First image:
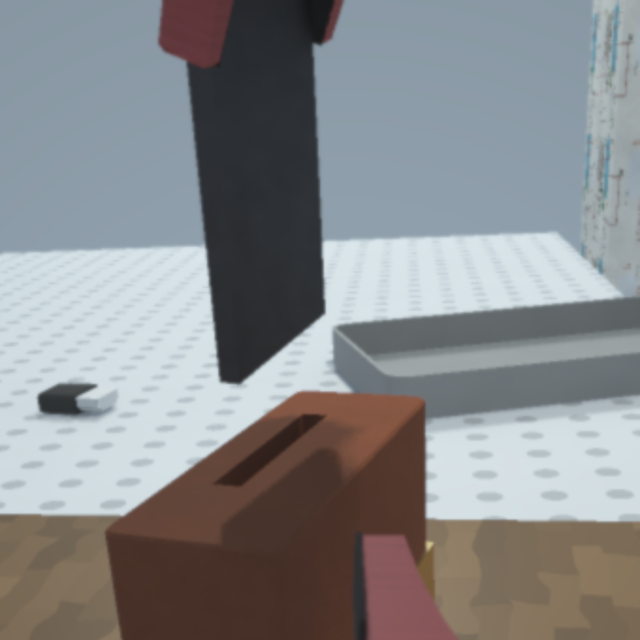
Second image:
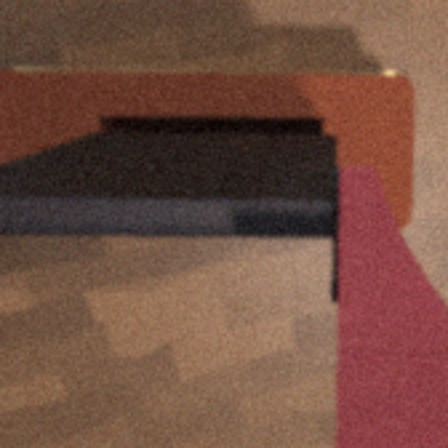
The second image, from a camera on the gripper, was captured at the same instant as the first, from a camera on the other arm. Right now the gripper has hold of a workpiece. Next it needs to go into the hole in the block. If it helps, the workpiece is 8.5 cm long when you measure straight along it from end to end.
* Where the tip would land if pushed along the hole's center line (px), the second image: (222, 136)
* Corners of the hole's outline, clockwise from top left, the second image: (98, 115), (324, 117), (324, 145), (98, 144)
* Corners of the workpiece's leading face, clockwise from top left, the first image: (219, 383), (307, 313), (325, 314), (240, 385)
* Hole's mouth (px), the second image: (212, 130)
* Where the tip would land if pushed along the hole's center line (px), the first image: (284, 444)
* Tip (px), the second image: (216, 144)
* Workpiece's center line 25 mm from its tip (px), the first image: (269, 241)
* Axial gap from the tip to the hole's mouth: 25 mm

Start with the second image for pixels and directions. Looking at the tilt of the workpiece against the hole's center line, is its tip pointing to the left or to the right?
Right

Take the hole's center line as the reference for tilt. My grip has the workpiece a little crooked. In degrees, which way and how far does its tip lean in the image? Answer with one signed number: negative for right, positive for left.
-4.8°
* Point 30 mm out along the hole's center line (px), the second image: (204, 139)

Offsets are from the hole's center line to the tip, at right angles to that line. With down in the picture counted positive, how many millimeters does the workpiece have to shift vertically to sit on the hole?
-2 mm

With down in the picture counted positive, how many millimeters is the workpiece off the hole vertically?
2 mm
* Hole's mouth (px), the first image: (274, 446)
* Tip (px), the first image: (277, 345)
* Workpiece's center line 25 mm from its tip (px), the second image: (198, 158)

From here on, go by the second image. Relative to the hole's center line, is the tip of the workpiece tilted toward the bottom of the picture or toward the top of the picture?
Up

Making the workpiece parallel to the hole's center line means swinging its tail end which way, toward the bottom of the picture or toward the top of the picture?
Up
